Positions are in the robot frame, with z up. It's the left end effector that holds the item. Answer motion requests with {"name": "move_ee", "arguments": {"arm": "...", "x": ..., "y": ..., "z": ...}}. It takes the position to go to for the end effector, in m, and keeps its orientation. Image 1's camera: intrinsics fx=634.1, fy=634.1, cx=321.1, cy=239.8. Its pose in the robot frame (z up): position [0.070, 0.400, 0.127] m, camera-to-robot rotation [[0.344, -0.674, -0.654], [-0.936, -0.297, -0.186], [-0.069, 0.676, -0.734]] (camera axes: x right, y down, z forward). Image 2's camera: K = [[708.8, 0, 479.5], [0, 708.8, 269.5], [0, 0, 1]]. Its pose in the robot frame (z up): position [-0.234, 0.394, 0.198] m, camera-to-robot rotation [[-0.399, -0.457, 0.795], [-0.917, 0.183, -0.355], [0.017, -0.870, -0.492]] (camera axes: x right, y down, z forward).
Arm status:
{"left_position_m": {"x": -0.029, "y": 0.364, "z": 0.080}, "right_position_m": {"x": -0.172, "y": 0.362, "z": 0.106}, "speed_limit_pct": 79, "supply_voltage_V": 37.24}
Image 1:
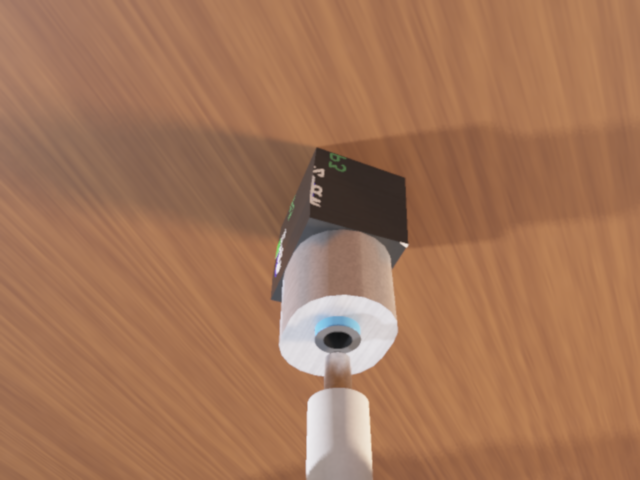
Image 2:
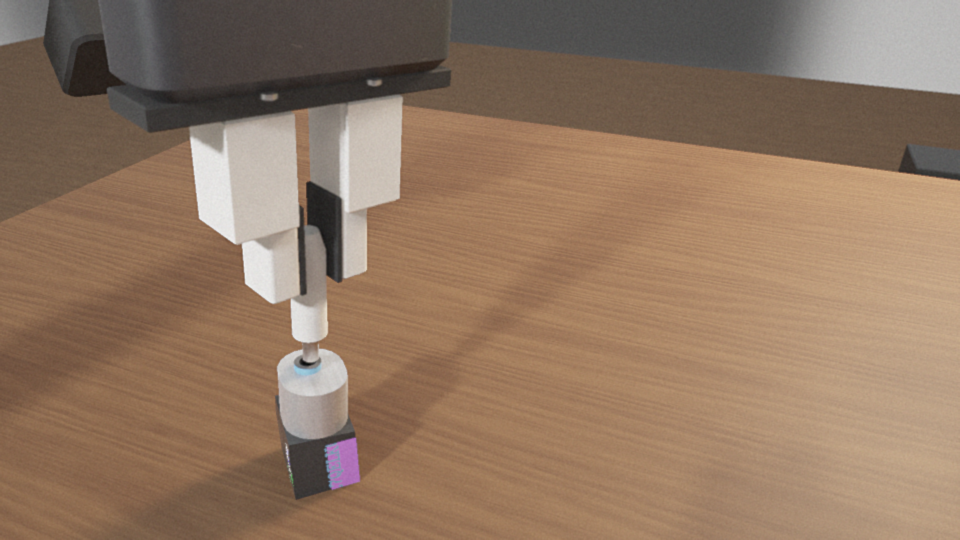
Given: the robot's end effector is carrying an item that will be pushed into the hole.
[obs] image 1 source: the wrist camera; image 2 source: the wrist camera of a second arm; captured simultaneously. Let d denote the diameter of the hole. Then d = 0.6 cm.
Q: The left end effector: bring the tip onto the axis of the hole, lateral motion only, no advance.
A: {"name": "move_ee", "arguments": {"arm": "left", "x": -0.027, "y": 0.365, "z": 0.080}}

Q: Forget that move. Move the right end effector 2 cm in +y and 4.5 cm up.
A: {"name": "move_ee", "arguments": {"arm": "right", "x": -0.172, "y": 0.382, "z": 0.151}}
